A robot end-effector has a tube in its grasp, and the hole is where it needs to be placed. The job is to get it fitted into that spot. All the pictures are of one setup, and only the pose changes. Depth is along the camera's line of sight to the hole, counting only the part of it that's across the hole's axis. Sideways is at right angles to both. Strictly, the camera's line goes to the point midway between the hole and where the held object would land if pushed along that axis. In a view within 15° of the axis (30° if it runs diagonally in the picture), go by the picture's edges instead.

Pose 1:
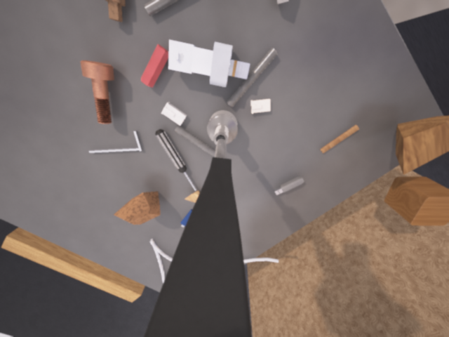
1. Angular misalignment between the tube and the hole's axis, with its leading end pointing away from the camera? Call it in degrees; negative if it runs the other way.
0
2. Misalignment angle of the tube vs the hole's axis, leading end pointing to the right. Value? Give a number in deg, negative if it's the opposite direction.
-1
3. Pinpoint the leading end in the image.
(221, 143)
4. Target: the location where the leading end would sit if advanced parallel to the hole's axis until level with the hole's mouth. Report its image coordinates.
(221, 140)

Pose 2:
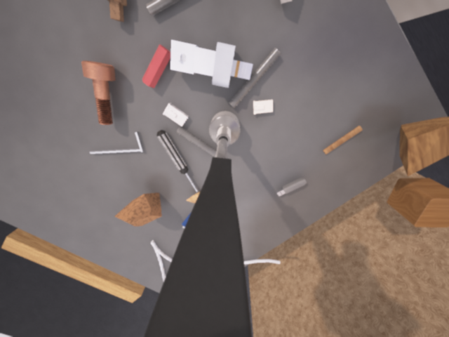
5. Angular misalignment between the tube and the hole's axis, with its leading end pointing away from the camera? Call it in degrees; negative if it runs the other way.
0
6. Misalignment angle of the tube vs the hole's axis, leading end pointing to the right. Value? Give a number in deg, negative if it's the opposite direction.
0
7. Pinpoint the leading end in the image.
(222, 143)
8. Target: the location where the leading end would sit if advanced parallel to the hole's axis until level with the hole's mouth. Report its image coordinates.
(223, 140)

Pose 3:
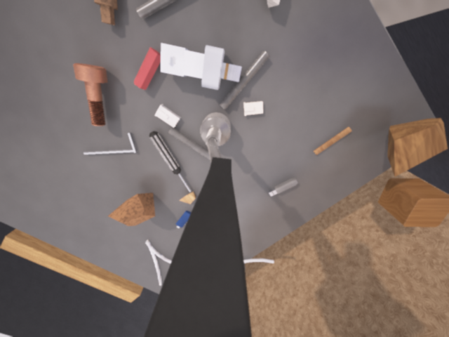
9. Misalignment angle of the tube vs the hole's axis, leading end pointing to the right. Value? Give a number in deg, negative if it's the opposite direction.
-11
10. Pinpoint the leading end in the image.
(211, 142)
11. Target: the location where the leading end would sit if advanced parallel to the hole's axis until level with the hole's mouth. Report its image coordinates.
(212, 138)

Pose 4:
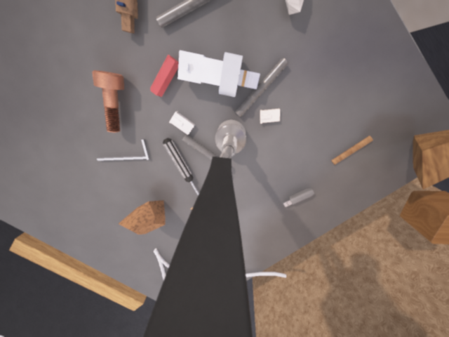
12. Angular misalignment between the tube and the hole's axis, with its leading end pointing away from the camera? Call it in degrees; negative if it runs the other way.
+4
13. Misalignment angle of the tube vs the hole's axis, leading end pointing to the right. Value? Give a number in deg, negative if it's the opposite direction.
+5
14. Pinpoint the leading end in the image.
(228, 150)
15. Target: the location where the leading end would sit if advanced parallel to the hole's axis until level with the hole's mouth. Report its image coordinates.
(228, 149)

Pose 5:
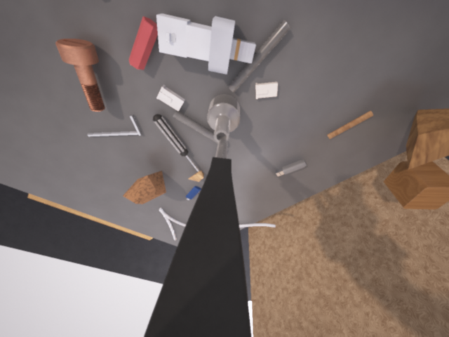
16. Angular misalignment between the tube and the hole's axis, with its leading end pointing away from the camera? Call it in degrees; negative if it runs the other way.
+16
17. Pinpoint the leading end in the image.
(222, 143)
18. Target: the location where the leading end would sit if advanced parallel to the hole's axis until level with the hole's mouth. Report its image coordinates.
(223, 141)

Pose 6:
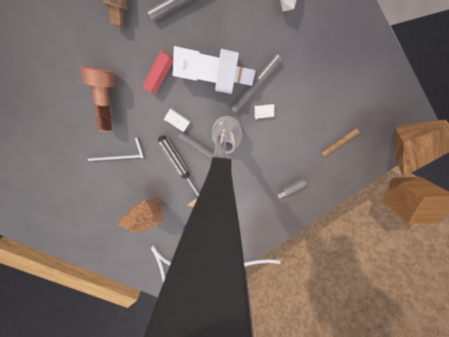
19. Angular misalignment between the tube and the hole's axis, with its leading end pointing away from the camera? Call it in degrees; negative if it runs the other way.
-3
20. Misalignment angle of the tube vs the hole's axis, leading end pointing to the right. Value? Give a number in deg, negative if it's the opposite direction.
0
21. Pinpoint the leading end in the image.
(220, 139)
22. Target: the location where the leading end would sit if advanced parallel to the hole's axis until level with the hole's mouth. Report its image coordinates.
(220, 138)

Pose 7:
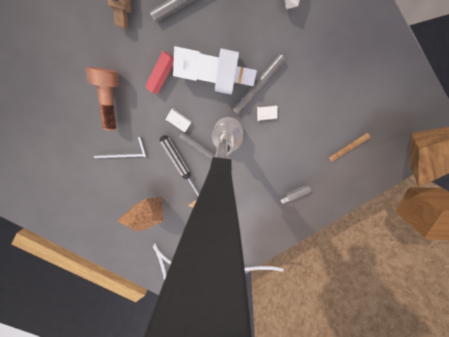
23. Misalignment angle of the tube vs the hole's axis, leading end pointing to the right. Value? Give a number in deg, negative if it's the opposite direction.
-2
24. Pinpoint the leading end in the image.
(222, 143)
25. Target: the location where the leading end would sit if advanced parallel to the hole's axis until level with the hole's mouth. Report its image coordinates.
(222, 142)

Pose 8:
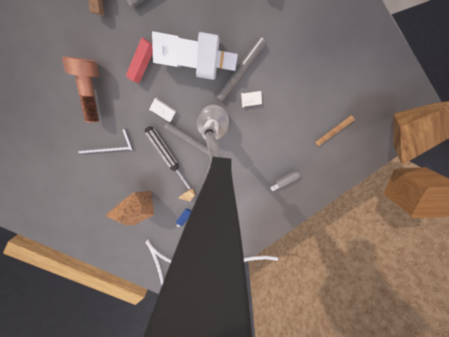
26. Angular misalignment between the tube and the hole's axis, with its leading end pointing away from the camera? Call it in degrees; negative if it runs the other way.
-2
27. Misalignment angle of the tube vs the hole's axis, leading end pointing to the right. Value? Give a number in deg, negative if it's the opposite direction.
-14
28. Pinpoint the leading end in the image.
(210, 136)
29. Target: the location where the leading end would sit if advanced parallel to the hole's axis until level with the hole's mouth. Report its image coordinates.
(210, 133)
